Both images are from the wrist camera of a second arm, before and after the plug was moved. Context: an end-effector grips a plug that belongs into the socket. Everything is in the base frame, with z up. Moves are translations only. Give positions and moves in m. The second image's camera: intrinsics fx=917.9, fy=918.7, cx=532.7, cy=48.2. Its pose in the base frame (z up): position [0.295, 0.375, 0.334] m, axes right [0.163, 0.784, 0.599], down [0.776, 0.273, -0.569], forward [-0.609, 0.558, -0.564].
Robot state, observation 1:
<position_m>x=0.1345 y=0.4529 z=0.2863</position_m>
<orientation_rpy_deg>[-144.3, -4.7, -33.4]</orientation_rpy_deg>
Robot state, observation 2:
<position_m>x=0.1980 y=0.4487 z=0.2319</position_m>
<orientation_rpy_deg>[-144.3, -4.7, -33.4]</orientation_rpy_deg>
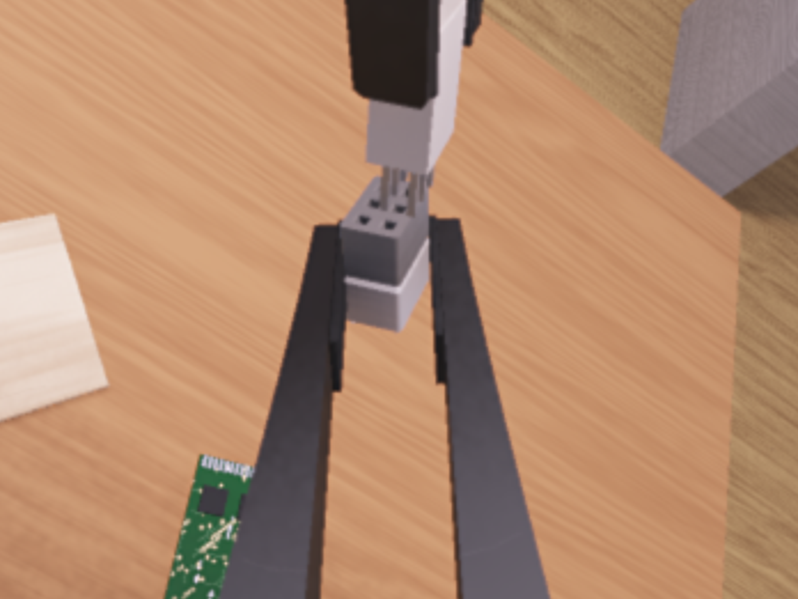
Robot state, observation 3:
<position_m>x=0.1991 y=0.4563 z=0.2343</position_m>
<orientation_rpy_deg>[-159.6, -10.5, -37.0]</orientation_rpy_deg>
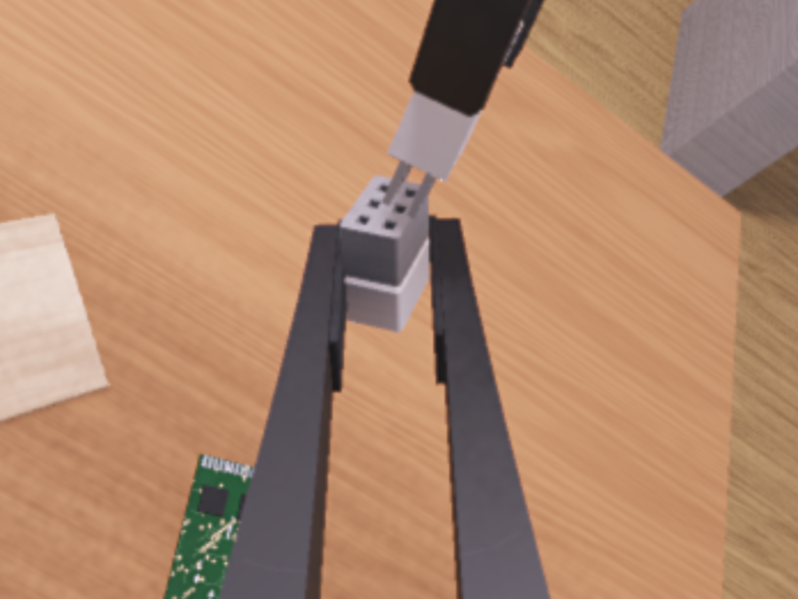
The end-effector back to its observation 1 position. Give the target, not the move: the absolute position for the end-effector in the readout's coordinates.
x=0.1345 y=0.4529 z=0.2863
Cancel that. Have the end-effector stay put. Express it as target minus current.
x=0.0000 y=0.0000 z=0.0000
